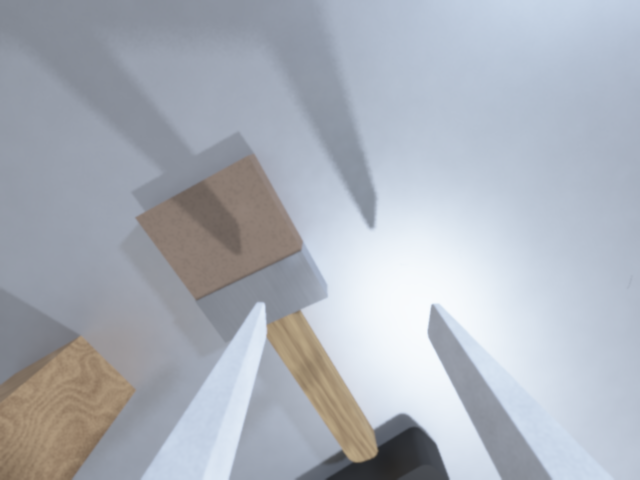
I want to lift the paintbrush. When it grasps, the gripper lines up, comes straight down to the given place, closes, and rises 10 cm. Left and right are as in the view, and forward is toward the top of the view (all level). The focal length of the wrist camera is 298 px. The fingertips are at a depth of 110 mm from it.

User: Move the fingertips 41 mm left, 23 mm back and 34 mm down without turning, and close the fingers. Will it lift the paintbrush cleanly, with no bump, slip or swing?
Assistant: Yes.

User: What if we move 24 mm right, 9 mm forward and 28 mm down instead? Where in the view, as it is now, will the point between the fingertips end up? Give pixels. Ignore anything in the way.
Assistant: (396, 264)

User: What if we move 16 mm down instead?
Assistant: (344, 297)

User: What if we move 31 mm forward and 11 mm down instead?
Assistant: (347, 228)
